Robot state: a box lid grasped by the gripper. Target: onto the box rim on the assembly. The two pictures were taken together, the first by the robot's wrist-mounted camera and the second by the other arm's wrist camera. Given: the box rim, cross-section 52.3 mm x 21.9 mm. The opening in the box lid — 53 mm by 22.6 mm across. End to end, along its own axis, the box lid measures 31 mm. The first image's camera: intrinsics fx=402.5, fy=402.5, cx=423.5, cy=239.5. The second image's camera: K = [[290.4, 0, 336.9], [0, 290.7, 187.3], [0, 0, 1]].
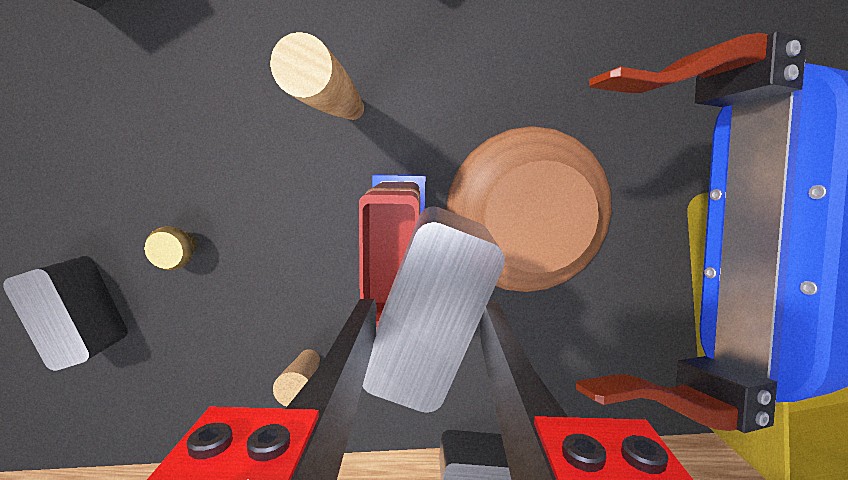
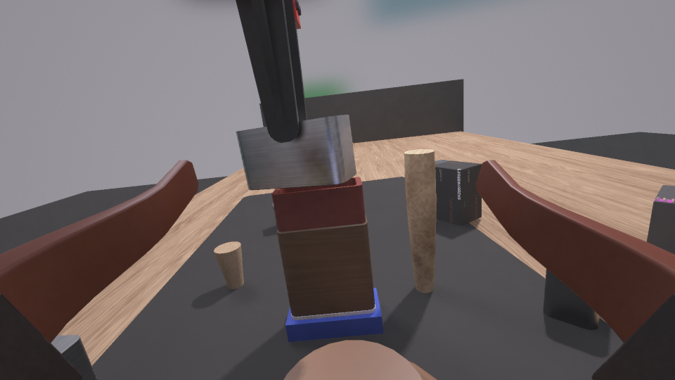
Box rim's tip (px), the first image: (388, 264)
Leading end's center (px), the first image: (430, 286)
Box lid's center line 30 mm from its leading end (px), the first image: (429, 321)
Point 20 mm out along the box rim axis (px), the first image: (384, 279)
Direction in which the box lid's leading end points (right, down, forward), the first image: [0.02, -0.22, 0.97]
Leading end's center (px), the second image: (302, 181)
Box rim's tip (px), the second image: (317, 185)
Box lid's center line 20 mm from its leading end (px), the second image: (295, 144)
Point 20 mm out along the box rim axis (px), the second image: (313, 152)
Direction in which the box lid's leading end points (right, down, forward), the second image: [0.14, 0.97, 0.22]
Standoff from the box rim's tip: 6.8 mm
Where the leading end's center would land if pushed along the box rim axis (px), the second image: (304, 193)
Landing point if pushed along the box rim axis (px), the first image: (429, 281)
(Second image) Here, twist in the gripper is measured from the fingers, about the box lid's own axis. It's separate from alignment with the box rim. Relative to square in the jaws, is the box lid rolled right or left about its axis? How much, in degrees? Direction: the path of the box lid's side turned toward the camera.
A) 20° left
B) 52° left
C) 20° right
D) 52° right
A
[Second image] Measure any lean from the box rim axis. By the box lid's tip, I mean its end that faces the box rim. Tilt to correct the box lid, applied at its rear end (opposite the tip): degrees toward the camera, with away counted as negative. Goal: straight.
2°
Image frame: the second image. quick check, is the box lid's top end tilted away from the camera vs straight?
yes
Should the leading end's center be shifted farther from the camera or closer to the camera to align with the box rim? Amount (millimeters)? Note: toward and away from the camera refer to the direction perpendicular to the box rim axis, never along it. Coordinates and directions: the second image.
Farther, 14.8 mm
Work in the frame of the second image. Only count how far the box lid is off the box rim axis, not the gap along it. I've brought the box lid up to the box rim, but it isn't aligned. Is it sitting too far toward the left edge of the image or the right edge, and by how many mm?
The left edge, 8.3 mm
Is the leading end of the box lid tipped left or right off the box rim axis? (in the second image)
Right
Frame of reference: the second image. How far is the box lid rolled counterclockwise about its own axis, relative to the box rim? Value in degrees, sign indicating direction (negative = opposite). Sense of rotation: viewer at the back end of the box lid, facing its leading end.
-20
